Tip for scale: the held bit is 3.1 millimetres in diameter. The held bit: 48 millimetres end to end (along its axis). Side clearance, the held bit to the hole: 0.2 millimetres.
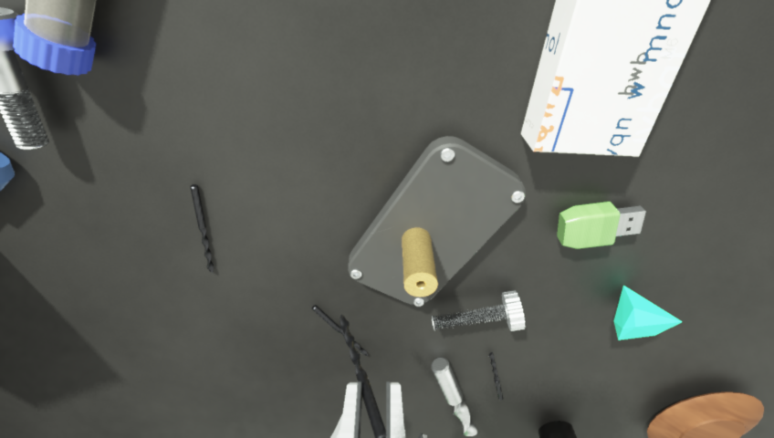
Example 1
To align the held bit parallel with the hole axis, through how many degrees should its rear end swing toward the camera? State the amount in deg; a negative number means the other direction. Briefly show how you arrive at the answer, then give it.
If it were straight, the held bit would be seen about 49° from end-on
It's seen about 40° from end-on
Its rear end leans 49 - 40 = 9° toward the camera, so its leading end points away from the camera
Answer: -9
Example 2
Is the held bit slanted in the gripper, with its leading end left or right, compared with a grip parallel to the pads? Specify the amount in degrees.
left, 17°
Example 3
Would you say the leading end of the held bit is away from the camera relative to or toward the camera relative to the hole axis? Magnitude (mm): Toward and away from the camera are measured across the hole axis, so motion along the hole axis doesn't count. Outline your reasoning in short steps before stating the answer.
Leading end at (342, 317), hole at (420, 284)
Gap along the axis ≈ 14.3 mm
Pushed straight in, it lands at (346, 288)
Its miss has a component of 4.2 px away from the camera
Scale that way ≈ 1.9 px/mm
Offset = 4.2 / 1.9 = 2.2 mm
Answer: away, 2.2 mm
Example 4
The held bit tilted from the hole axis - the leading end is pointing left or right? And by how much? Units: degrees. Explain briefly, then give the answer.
Leading end at (342, 317)
30 mm back along its center line: (364, 383)
If it were straight, that would be at (333, 398)
The difference has a component of 31.0 px right
At about 3.47 px/mm, that's 31.0 / 3.47 = 8.9 mm
Its rear end leans asin(8.9 / 30) = 17° that way, so its leading end points left
Answer: left, 17°
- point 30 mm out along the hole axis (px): (427, 352)
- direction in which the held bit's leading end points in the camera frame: [-0.30, -0.41, 0.86]
